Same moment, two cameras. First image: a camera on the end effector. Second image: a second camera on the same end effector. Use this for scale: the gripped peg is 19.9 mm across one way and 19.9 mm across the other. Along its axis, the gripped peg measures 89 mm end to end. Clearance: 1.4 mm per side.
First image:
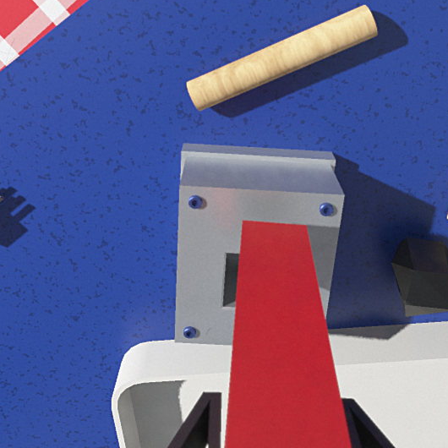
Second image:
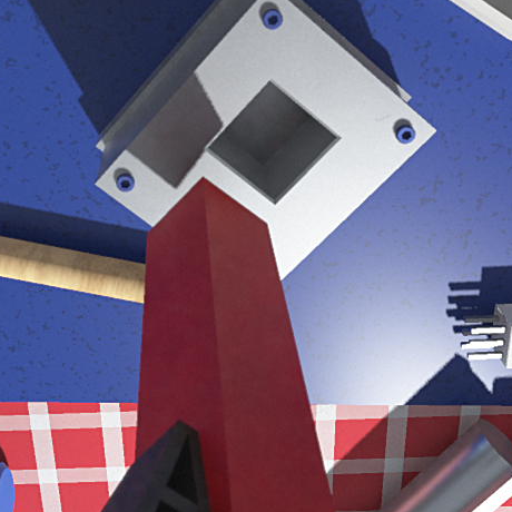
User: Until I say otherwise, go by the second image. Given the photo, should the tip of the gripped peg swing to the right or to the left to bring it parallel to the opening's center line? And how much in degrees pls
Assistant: Left, 1.1°
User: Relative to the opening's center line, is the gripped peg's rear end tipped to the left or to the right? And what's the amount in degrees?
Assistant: Left, 1.1°
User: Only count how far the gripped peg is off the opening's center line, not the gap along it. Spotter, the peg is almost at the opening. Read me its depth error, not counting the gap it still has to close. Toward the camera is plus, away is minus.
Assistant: -11.3 mm
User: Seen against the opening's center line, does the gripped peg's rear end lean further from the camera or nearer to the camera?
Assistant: Further
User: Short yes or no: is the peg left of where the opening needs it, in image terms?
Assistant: Yes
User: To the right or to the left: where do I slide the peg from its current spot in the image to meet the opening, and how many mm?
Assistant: To the right, 19.5 mm
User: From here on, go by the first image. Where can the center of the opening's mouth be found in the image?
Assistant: (256, 283)
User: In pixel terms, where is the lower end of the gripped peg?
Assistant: (271, 249)
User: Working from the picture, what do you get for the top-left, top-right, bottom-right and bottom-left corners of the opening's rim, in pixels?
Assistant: (226, 254), (291, 257), (284, 311), (222, 307)
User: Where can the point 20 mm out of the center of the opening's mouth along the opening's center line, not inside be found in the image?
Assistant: (259, 323)
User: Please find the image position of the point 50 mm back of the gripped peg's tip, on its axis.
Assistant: (276, 363)
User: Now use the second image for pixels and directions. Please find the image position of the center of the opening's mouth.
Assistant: (272, 143)
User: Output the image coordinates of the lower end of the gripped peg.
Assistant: (207, 224)
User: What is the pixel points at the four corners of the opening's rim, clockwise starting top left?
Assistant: (269, 81), (338, 138), (274, 201), (207, 148)
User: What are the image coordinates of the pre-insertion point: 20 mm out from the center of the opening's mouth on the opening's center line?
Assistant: (285, 178)
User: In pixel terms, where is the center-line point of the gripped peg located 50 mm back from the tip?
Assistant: (222, 400)
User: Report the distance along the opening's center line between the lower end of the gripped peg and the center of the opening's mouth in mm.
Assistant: 12.5 mm
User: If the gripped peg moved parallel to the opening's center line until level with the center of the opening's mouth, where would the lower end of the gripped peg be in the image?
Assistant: (204, 200)
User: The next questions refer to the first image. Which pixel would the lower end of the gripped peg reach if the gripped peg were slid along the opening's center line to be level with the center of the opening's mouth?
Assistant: (268, 228)
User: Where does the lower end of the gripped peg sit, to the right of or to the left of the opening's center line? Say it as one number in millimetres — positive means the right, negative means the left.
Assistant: +6.3
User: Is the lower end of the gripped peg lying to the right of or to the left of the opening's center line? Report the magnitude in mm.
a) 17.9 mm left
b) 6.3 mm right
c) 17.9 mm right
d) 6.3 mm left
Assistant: b
